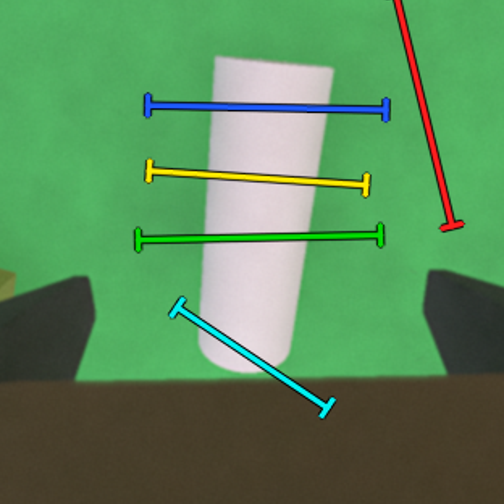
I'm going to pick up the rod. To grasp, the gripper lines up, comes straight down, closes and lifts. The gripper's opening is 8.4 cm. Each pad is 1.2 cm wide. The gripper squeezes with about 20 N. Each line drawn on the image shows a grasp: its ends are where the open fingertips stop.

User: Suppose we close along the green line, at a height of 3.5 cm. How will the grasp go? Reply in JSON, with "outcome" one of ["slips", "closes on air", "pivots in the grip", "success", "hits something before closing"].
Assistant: {"outcome": "slips"}
